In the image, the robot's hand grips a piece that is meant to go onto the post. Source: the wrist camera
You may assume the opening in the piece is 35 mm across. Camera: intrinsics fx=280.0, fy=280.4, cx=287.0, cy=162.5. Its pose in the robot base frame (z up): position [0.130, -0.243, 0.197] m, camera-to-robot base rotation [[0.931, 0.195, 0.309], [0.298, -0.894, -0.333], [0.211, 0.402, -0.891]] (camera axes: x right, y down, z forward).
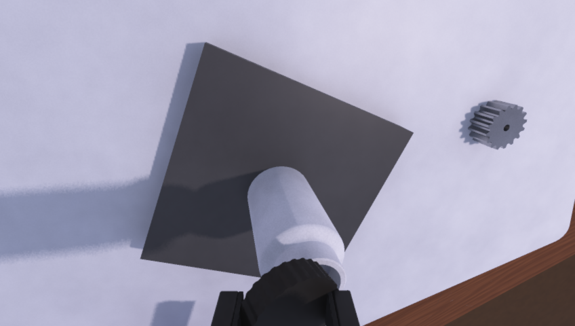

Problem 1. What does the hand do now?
Tilt the piece's back end 16° to the left and 5° nearer to the camera, pivoting on its leading end. Move the piece 13.5 mm to the right and 10.6 mm further from the camera. Then slide it straight on.
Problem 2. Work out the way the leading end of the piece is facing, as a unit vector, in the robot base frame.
[-0.28, -0.07, -0.96]
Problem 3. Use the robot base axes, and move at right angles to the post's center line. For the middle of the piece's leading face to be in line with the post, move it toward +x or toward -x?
+x
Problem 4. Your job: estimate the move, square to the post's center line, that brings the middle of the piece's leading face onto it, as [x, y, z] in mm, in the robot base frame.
[17.1, -2.2, 0.0]
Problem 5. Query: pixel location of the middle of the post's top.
[312, 287]
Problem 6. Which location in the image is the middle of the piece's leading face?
[284, 298]
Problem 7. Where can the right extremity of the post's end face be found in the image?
[345, 276]
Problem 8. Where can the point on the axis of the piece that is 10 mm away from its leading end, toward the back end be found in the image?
[296, 317]
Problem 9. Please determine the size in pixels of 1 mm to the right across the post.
2.1
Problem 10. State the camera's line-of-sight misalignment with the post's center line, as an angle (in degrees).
51
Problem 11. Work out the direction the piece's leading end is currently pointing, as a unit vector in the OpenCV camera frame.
[-0.48, -0.38, 0.79]
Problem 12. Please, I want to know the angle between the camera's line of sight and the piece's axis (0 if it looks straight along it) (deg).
57
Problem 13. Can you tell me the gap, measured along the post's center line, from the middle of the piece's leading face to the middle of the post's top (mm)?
8.9
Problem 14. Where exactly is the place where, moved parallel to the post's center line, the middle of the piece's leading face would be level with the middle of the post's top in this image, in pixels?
[280, 281]
